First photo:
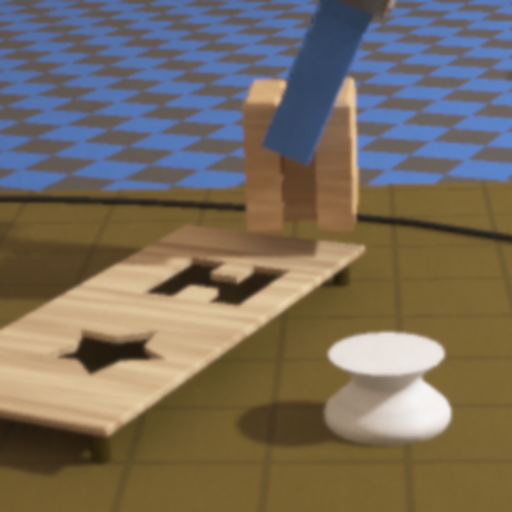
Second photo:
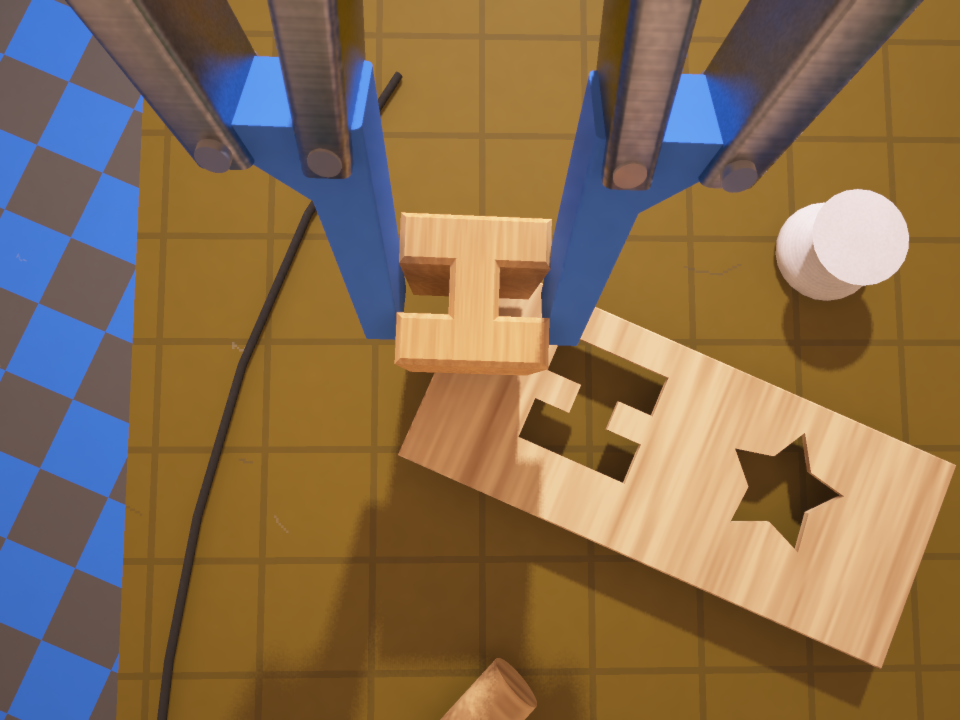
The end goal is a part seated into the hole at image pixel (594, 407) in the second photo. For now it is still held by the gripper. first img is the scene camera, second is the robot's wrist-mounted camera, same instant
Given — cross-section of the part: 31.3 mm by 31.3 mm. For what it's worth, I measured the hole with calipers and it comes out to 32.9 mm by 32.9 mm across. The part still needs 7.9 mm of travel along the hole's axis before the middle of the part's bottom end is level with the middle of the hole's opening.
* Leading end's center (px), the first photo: (303, 217)
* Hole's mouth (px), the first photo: (214, 281)
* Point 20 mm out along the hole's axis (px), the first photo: (211, 214)
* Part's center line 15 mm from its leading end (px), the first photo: (302, 169)
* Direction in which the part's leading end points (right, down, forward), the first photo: [0.05, 0.95, 0.31]
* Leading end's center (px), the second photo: (470, 316)
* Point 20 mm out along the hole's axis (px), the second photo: (611, 408)
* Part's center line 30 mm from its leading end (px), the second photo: (473, 297)
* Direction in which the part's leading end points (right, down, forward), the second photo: [-0.04, 0.06, 1.00]
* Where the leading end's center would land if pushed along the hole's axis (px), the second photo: (470, 320)
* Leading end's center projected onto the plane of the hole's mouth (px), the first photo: (304, 242)
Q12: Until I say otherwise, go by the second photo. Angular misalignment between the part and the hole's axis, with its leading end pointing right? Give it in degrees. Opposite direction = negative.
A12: -1
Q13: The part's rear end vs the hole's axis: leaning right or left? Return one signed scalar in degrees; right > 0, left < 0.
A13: 1
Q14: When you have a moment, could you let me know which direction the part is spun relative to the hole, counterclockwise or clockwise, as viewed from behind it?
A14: Counterclockwise
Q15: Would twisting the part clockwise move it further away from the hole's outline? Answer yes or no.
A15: No
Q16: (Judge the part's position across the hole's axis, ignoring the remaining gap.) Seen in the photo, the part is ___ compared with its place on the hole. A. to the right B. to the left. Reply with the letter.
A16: B
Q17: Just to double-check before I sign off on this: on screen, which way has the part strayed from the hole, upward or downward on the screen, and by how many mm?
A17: Upward, 24.8 mm
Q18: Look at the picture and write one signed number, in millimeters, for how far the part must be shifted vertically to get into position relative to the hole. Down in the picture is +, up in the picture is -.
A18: +24.8 mm
